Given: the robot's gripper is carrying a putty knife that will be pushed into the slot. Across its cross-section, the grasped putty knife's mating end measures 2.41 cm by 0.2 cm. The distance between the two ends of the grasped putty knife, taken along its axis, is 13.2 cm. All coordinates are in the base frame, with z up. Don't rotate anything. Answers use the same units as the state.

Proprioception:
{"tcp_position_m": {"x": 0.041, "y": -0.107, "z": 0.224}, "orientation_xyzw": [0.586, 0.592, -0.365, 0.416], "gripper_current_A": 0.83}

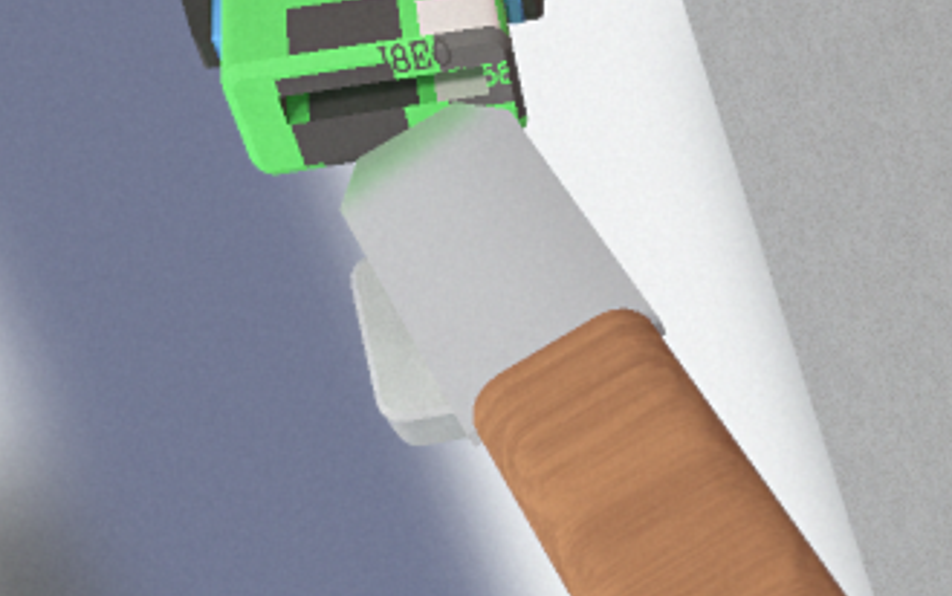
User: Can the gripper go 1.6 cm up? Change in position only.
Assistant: {"x": 0.000, "y": 0.000, "z": 0.016}
